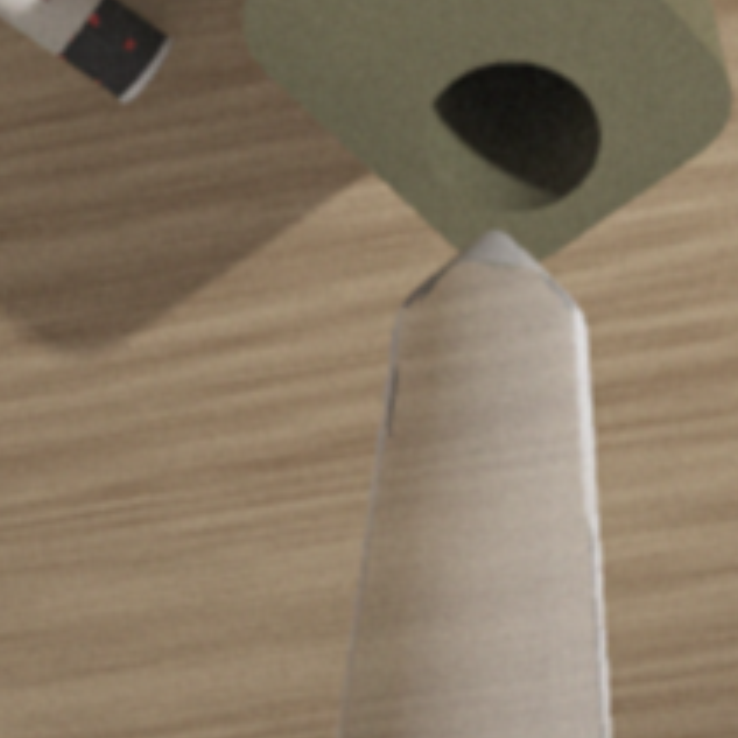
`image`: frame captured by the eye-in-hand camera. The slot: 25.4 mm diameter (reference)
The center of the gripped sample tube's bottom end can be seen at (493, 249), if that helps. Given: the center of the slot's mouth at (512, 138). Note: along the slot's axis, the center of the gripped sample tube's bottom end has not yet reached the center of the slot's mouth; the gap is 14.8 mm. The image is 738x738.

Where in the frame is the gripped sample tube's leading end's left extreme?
(471, 249)

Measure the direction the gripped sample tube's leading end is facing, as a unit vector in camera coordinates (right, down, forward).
[-0.03, -0.41, 0.91]

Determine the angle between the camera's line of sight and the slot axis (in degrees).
31.8°

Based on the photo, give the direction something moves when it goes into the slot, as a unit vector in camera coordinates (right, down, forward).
[-0.02, -0.47, 0.88]

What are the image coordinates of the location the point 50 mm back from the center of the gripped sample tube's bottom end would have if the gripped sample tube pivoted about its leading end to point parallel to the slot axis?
(481, 526)

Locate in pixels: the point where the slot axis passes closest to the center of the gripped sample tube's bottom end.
(511, 197)

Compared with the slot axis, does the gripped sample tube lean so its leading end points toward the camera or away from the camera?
away

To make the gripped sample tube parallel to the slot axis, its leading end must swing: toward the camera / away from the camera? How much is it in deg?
toward, 3.9°

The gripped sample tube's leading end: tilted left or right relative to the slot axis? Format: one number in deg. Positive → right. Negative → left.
-0.1

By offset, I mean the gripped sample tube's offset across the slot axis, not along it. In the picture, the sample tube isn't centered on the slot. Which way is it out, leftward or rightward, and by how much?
Leftward, 2 mm

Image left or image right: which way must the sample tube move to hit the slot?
Image right

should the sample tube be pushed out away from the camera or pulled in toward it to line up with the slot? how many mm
pulled in toward the camera, 9 mm

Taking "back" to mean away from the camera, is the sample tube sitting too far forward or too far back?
too far back

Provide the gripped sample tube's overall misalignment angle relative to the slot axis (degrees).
3.9°
